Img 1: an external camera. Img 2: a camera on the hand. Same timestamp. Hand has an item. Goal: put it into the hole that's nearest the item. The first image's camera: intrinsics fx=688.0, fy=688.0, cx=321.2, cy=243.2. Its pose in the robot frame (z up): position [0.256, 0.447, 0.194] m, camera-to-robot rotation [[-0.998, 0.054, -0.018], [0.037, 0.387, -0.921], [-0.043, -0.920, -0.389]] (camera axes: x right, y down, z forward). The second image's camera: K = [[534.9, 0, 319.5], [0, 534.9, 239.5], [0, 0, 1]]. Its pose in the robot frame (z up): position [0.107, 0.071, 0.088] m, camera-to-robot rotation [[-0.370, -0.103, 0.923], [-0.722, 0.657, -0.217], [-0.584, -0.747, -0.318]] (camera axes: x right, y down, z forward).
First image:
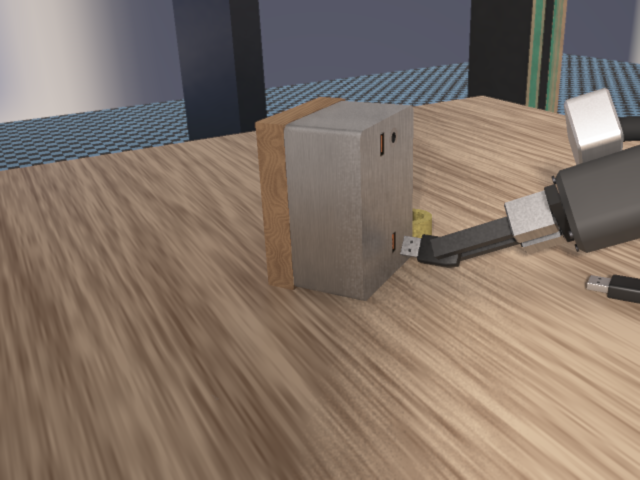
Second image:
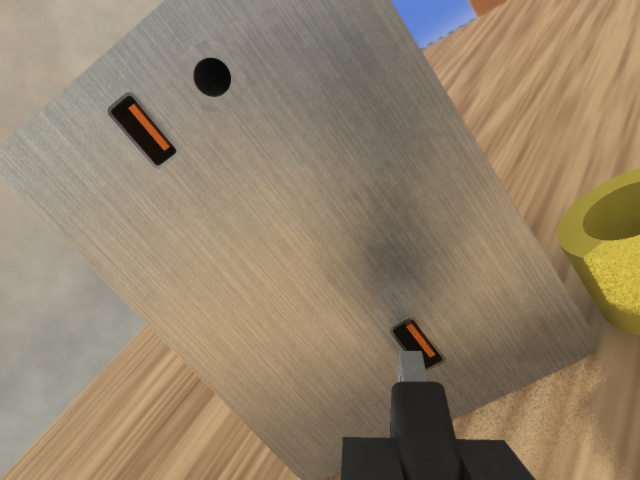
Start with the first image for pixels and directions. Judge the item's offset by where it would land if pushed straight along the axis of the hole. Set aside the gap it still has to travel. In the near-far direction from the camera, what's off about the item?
It's too near the camera.
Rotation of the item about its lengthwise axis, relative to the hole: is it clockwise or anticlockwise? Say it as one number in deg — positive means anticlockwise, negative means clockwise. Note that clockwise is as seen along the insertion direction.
-34
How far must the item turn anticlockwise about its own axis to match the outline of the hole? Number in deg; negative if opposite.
34
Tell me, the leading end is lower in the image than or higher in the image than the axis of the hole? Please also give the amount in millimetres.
Lower, 1.1 mm
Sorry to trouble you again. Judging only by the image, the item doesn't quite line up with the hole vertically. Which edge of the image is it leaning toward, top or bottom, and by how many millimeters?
Bottom, 1.1 mm
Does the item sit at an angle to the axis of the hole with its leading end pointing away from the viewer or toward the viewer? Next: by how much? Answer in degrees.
0°
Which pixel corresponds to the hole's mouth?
(393, 242)
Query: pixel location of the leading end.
(403, 245)
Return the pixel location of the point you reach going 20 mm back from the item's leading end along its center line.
(433, 250)
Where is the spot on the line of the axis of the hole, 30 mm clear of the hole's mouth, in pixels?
(438, 249)
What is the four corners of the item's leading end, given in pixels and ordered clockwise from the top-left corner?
(404, 235), (406, 237), (402, 255), (399, 254)
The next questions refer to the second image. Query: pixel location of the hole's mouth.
(417, 345)
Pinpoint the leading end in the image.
(409, 374)
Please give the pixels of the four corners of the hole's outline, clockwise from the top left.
(391, 330), (412, 318), (443, 359), (422, 370)
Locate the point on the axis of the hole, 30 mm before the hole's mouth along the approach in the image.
(438, 456)
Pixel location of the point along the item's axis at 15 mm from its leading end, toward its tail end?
(417, 429)
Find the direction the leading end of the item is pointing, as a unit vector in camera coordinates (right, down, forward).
[0.05, -0.43, 0.90]
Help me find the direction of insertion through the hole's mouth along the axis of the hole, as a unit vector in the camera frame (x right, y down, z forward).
[0.05, -0.43, 0.90]
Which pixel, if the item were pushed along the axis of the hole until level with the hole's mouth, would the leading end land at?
(405, 351)
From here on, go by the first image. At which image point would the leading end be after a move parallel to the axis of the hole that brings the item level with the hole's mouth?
(391, 243)
